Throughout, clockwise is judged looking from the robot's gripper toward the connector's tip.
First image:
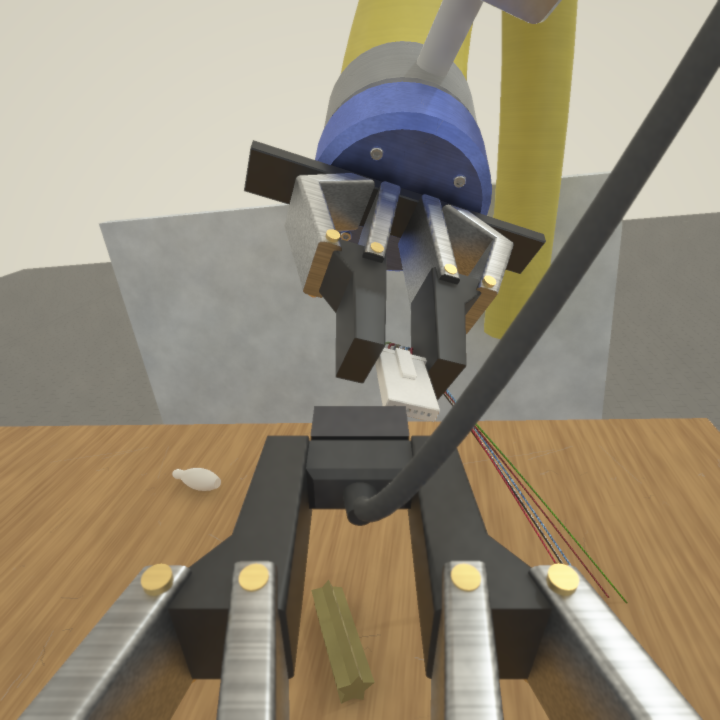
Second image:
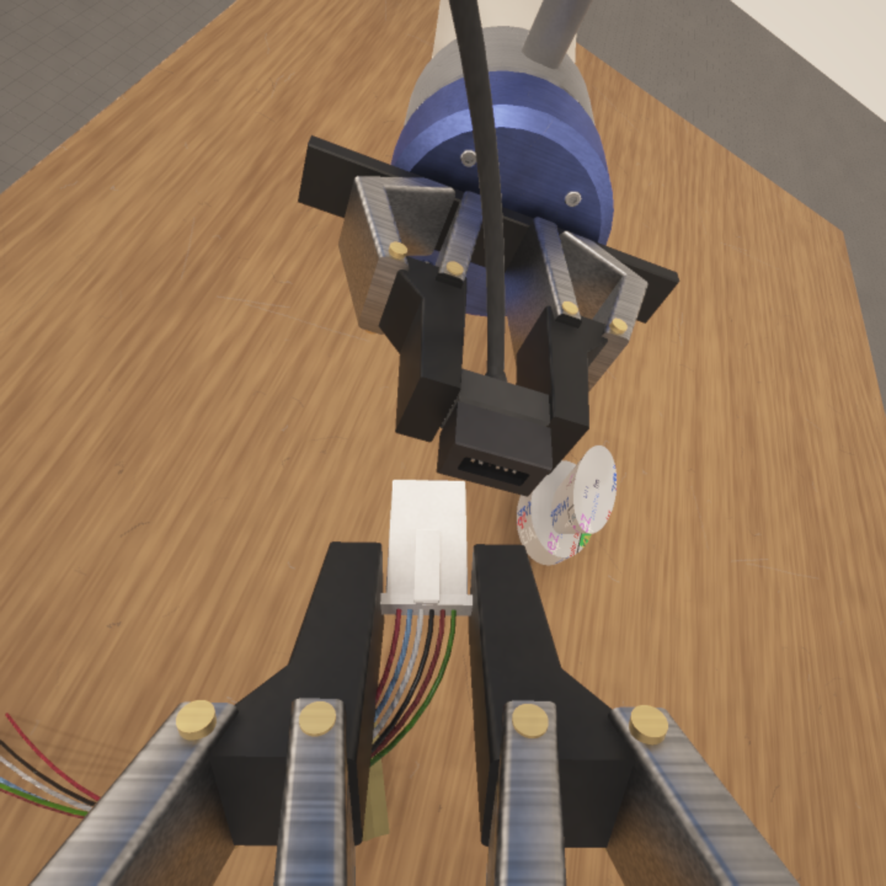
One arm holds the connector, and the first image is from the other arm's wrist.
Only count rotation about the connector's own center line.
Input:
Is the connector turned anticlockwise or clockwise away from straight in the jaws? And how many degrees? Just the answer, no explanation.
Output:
0°

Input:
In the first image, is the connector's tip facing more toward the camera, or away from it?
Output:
Toward
